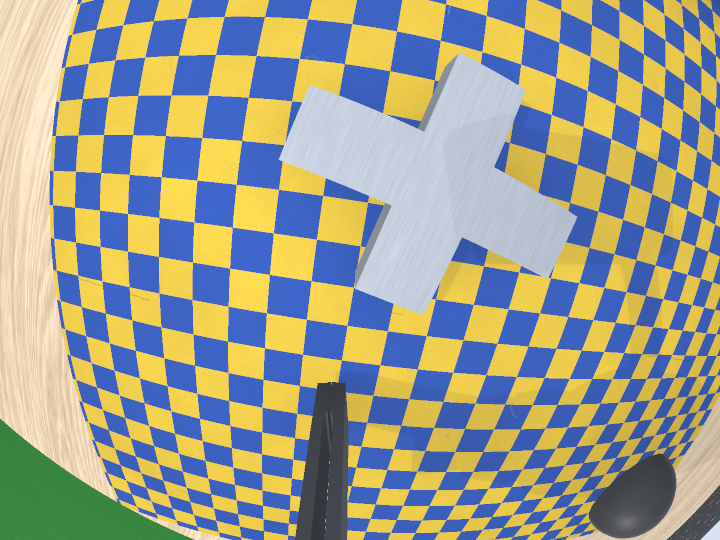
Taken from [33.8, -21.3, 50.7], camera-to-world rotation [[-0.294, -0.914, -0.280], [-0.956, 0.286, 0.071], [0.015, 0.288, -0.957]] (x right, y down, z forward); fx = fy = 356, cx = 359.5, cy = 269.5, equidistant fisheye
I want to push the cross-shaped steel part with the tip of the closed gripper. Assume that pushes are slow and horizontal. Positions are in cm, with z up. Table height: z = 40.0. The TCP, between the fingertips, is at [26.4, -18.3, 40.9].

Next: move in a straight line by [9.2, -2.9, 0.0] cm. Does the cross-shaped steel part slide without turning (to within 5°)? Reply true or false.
false

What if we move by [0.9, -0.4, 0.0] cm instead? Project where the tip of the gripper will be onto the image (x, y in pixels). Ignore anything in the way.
[336, 383]

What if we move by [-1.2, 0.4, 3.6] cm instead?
[330, 512]

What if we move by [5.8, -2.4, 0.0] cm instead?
[348, 226]

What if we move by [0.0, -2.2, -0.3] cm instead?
[395, 384]

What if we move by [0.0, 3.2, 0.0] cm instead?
[252, 422]

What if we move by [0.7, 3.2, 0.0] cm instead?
[245, 408]
